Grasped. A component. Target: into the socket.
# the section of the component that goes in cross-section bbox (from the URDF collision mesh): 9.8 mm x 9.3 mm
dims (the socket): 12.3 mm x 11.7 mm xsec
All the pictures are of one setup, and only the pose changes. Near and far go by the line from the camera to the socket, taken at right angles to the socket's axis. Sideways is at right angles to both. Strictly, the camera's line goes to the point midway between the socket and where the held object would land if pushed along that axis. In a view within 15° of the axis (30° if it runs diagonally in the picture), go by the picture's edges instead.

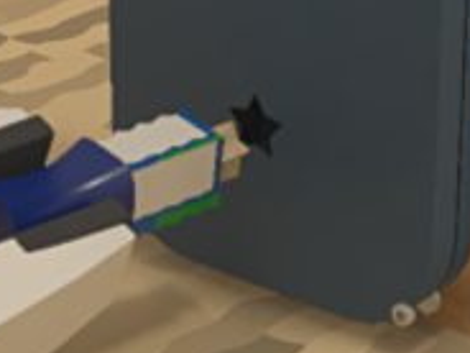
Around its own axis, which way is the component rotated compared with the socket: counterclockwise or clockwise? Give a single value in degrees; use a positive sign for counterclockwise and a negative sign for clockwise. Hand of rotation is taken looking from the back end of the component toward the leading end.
-8
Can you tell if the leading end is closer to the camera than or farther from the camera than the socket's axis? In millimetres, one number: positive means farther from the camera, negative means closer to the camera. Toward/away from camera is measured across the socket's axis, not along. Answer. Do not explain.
2.5
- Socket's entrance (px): (255, 126)
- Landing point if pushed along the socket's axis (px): (249, 136)
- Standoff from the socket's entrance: 5.3 mm

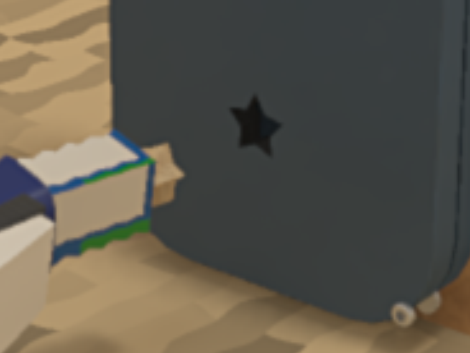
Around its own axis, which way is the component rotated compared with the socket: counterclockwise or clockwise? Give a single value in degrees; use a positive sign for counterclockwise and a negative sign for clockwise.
-10
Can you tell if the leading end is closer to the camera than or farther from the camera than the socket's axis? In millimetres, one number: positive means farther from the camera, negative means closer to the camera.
-1.4
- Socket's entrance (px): (255, 126)
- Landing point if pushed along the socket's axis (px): (259, 121)
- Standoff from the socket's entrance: 25.1 mm

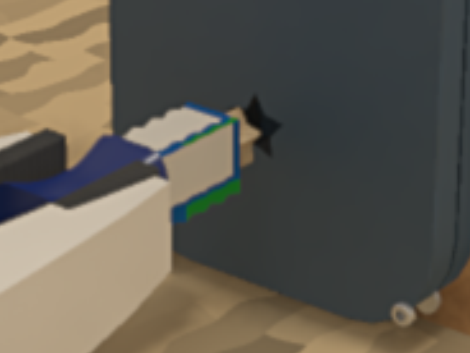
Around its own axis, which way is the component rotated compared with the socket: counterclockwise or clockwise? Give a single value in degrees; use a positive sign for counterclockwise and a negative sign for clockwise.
0
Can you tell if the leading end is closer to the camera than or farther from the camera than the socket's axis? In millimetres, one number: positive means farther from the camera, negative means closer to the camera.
0.0
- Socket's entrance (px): (255, 126)
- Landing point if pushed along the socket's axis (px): (255, 126)
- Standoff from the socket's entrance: 4.3 mm

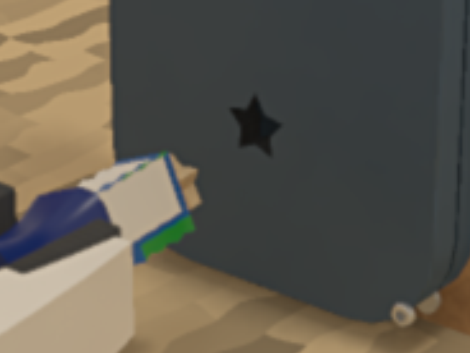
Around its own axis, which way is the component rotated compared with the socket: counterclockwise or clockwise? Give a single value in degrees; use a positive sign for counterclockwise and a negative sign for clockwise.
23
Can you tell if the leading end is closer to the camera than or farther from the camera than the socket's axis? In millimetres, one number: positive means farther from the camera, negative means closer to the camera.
-0.2
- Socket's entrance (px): (255, 126)
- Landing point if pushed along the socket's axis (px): (262, 138)
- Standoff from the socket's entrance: 22.2 mm

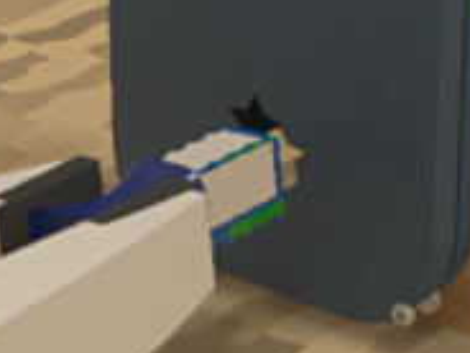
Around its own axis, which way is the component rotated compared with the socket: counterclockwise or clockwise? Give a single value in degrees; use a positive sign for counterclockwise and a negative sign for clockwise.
6
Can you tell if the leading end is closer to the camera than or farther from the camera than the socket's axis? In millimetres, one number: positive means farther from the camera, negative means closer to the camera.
-8.0
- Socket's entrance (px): (255, 126)
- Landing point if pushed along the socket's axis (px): (302, 145)
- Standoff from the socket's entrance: 5.8 mm

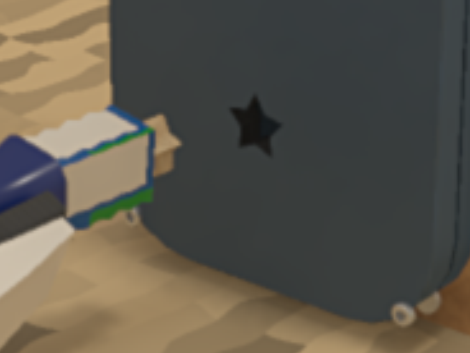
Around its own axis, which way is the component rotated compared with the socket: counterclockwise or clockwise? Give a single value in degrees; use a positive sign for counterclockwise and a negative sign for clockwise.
-6
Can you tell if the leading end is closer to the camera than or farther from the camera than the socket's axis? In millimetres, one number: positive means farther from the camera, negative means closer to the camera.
4.3
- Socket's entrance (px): (255, 126)
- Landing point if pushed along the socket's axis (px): (226, 108)
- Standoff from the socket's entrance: 17.4 mm

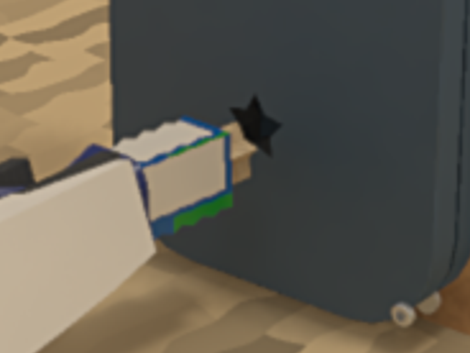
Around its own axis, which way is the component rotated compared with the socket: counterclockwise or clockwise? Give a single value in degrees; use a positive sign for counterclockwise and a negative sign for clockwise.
2
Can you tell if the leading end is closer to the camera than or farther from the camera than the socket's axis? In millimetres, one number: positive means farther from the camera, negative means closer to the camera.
1.4
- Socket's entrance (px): (255, 126)
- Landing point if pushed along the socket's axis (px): (255, 140)
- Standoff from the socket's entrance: 5.0 mm

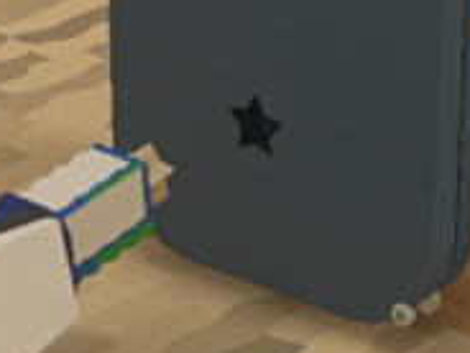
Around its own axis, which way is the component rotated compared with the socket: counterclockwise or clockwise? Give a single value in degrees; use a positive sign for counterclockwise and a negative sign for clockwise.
-2
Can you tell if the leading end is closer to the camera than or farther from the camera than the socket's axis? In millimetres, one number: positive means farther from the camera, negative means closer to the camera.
1.1
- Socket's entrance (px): (255, 126)
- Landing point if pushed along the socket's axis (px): (247, 121)
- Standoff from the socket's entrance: 25.2 mm
